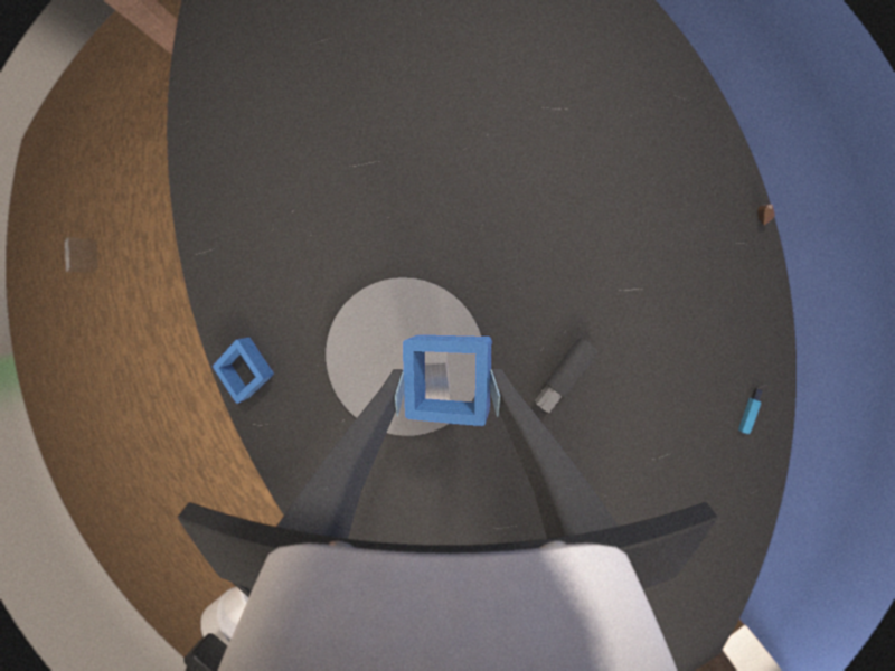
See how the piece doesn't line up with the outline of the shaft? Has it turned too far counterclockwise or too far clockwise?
clockwise

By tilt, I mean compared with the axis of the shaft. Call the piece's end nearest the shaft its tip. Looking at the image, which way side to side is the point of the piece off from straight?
Right

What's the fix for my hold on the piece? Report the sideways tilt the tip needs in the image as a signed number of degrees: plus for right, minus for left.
-13.2°

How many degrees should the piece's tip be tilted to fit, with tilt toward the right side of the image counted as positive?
-13.2°

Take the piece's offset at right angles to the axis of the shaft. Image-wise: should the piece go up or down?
Down

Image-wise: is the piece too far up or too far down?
Too far up

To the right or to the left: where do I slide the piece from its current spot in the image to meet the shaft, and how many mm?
To the left, 13 mm

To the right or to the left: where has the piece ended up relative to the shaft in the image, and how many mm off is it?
To the right, 13 mm

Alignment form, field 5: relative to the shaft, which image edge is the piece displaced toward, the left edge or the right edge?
Right edge
